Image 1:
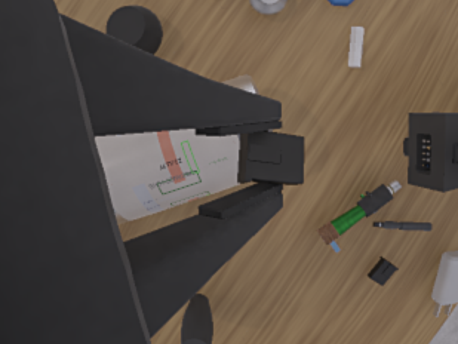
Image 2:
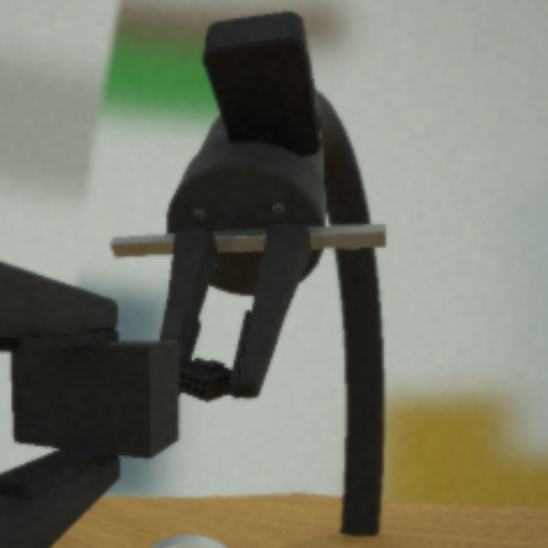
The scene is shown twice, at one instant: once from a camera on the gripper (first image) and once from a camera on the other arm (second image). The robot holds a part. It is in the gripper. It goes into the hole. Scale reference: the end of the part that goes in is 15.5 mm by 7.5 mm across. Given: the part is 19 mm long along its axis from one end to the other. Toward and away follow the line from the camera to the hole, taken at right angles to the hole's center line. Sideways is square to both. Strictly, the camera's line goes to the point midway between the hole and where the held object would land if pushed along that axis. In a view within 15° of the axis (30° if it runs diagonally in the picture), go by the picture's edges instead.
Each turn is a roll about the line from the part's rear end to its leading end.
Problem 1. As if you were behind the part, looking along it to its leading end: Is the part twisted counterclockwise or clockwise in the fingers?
counterclockwise
